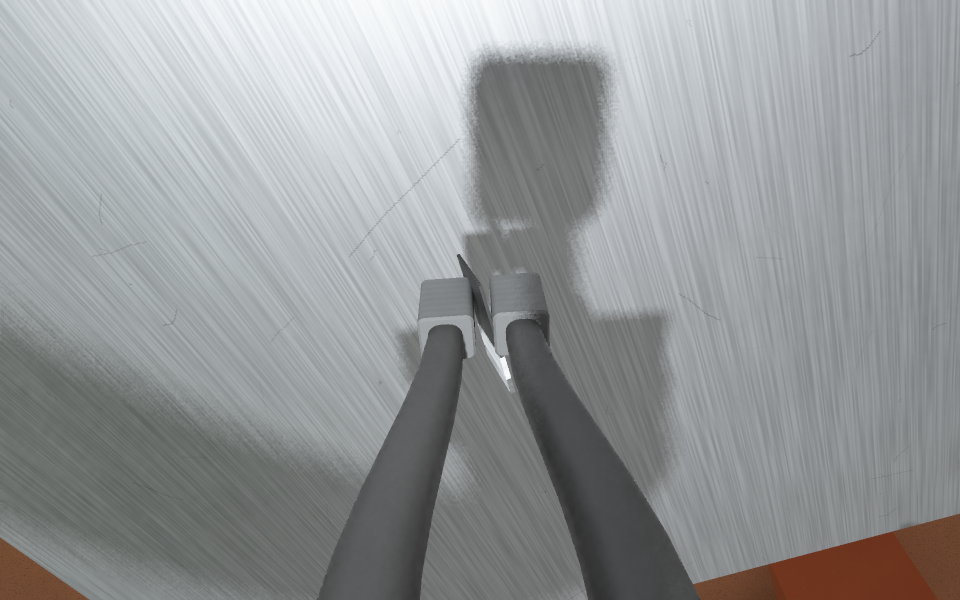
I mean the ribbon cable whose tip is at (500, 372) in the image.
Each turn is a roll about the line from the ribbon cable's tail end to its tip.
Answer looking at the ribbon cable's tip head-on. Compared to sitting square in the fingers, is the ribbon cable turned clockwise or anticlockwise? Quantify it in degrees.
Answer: 16 degrees clockwise

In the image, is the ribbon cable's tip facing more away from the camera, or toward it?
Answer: away

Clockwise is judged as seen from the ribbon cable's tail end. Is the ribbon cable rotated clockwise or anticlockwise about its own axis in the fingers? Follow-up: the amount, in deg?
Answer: 16 degrees anticlockwise

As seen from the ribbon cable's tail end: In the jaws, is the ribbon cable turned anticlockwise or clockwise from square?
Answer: anticlockwise

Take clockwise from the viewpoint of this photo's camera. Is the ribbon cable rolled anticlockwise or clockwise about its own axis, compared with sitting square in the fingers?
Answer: anticlockwise
